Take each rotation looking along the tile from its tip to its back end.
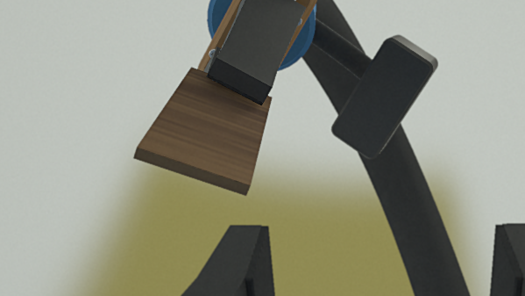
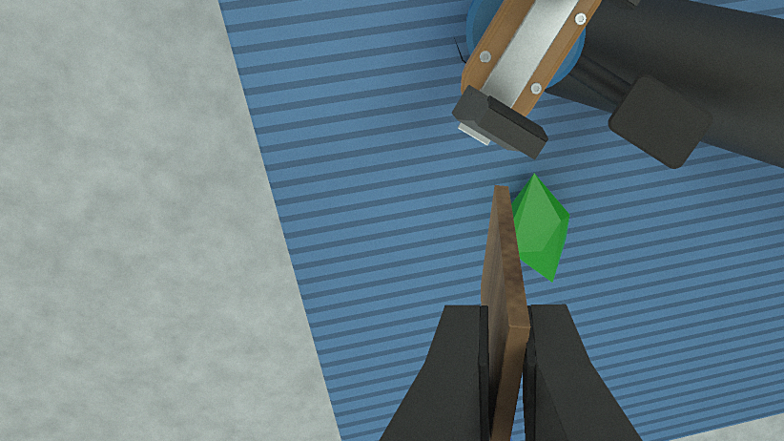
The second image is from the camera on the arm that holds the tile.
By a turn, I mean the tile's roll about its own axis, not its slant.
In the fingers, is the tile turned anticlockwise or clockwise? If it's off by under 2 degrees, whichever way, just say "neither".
Anticlockwise

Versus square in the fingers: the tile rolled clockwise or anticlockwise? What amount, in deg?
8 degrees anticlockwise
